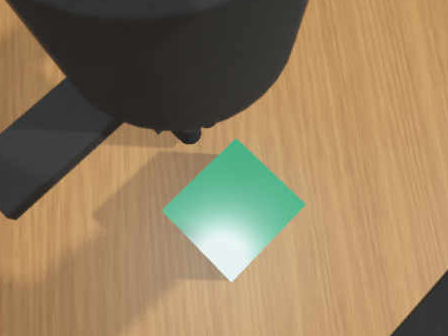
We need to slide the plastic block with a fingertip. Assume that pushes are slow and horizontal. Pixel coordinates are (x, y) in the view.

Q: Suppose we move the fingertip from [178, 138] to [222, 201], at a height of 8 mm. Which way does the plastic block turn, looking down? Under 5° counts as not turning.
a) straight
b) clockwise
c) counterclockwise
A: a
